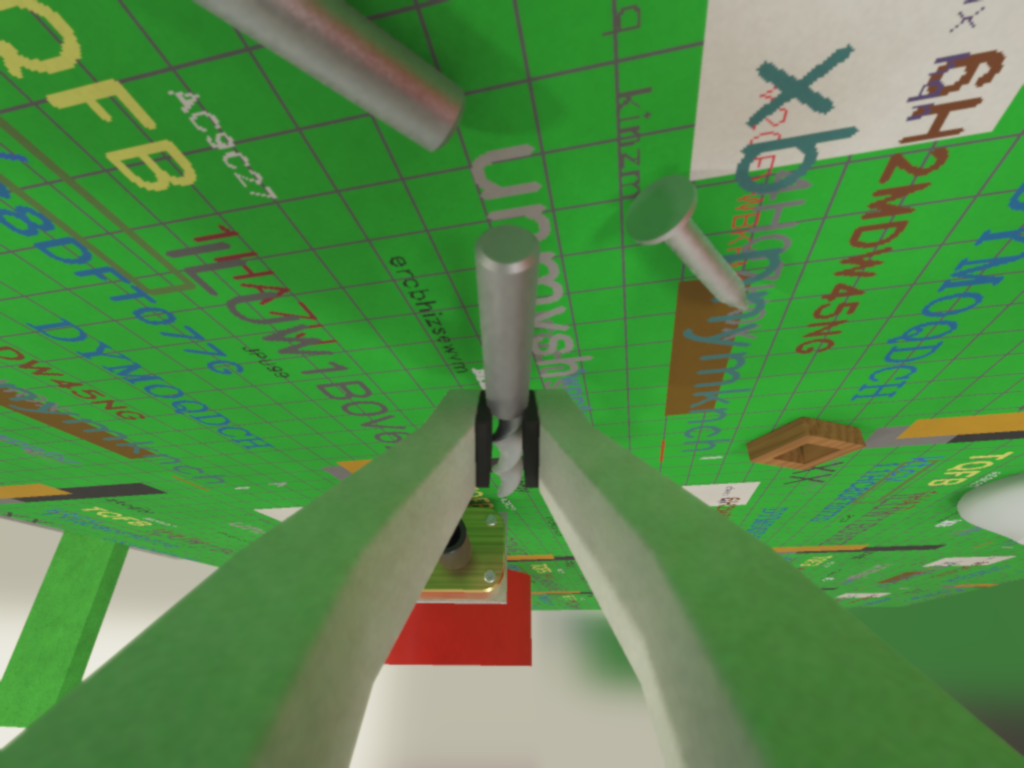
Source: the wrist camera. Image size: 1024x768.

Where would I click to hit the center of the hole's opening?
(446, 533)
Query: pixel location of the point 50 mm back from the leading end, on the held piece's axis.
(507, 404)
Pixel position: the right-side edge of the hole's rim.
(460, 533)
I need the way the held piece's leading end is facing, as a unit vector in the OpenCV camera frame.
[0.00, 0.49, 0.87]
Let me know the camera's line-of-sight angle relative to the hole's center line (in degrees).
14°
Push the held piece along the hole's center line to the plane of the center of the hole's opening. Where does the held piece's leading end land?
(507, 519)
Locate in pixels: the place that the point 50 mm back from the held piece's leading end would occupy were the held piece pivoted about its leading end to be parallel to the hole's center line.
(507, 404)
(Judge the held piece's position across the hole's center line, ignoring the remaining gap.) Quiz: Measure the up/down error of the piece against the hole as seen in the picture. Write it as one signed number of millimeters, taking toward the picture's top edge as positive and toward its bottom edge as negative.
+5 mm
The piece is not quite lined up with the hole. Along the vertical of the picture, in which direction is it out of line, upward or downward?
Upward
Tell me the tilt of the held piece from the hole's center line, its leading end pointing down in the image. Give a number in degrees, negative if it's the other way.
0
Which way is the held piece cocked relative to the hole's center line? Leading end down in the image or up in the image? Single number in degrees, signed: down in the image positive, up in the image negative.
0
